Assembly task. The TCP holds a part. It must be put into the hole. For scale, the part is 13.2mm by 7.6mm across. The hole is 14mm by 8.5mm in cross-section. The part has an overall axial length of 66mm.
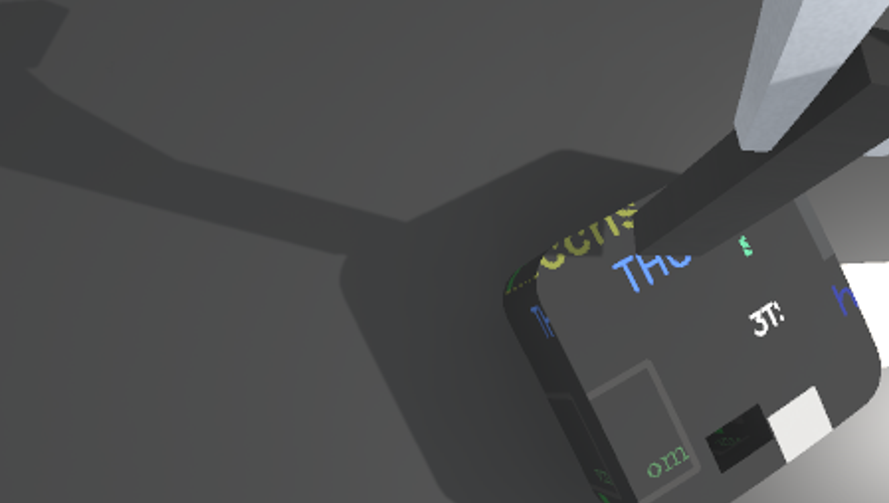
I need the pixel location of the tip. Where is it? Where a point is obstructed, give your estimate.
(666, 236)
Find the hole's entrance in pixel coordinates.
(740, 438)
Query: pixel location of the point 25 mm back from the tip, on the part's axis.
(734, 187)
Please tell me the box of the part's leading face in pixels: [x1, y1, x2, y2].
[631, 214, 699, 256]
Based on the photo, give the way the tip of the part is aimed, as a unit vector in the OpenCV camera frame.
[-0.10, 0.30, 0.95]
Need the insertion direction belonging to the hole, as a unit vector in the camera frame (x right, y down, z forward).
[-0.04, 0.18, 0.98]
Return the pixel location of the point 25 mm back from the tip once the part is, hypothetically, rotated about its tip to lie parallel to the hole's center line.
(728, 206)
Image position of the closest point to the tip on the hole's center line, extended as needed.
(772, 441)
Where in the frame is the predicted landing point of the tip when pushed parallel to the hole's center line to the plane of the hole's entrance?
(641, 247)
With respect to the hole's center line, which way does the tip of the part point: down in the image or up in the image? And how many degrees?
7 degrees down
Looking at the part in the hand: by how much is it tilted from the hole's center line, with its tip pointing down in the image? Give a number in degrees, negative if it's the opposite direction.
7
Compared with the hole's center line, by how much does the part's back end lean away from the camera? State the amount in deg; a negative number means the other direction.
4
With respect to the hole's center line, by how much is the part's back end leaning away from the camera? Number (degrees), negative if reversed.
4
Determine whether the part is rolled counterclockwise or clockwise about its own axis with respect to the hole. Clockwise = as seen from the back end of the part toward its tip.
clockwise
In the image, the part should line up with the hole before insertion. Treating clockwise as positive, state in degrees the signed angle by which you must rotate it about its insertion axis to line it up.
-27°
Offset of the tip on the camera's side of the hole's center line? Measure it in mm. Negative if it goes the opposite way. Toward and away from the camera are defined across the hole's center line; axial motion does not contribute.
18
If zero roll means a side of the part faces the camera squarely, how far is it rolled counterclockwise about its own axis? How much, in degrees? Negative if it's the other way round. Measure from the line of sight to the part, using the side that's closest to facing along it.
-32
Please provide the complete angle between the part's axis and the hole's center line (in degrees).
8
